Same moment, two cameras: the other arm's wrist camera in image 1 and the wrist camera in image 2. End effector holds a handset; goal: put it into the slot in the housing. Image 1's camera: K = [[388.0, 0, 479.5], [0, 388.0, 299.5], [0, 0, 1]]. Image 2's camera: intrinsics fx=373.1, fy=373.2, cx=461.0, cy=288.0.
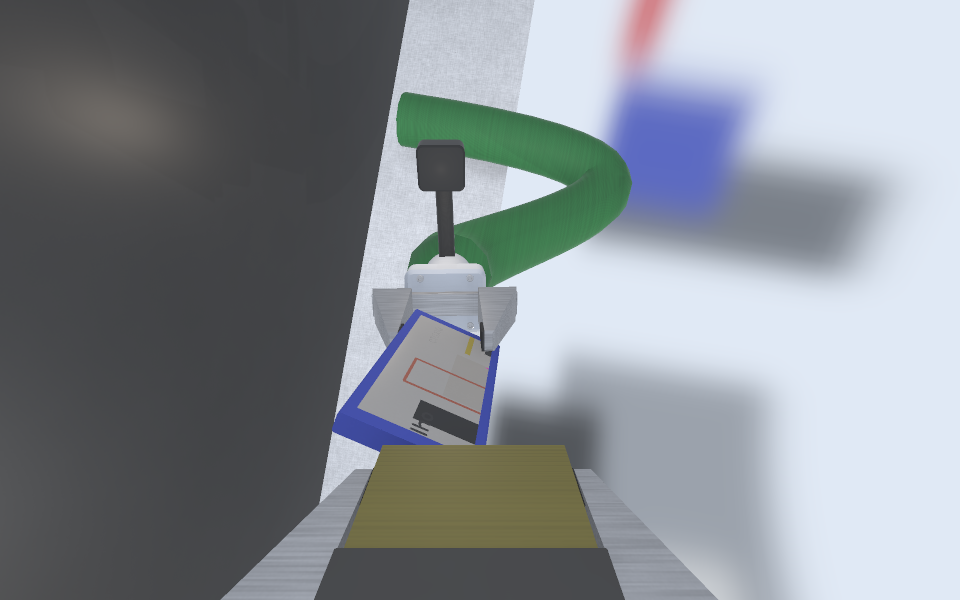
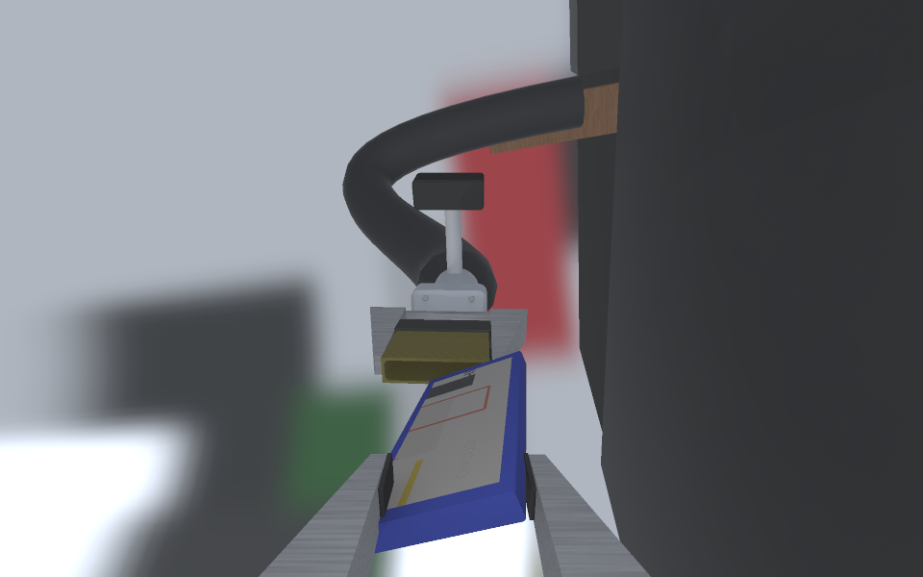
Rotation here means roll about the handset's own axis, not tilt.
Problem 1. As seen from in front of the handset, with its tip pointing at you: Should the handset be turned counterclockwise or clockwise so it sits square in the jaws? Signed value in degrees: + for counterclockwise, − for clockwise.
23

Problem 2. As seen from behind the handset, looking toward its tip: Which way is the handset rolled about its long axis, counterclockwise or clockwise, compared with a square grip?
Counterclockwise

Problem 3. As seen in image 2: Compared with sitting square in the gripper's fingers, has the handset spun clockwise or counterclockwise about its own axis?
Counterclockwise
